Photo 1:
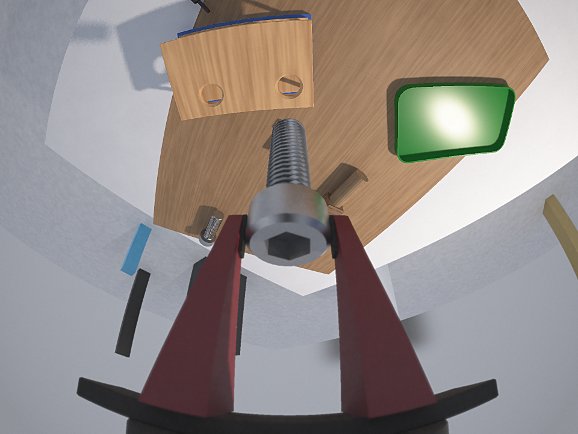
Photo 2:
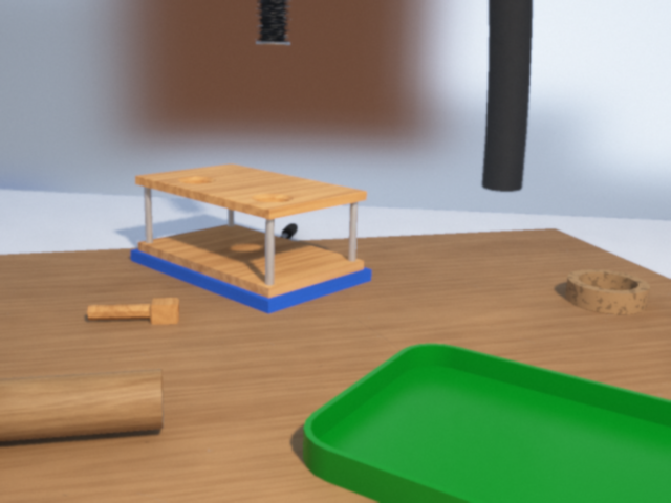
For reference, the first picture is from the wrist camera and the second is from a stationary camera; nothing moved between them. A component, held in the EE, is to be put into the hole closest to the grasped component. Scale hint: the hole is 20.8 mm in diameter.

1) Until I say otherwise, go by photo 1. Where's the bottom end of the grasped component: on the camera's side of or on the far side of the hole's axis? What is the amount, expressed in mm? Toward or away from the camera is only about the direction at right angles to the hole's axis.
0.1 mm to the far side
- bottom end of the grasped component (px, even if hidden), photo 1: [288, 132]
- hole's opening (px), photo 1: [289, 86]
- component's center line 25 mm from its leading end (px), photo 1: [288, 155]
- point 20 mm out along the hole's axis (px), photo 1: [289, 94]
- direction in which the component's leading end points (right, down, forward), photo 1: [0.00, -0.75, 0.66]
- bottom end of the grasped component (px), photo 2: [273, 44]
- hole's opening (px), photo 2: [272, 198]
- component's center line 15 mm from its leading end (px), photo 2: [273, 16]
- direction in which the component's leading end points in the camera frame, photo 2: [-0.03, 0.96, 0.27]
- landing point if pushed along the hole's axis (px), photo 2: [271, 197]
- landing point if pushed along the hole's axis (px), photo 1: [288, 86]
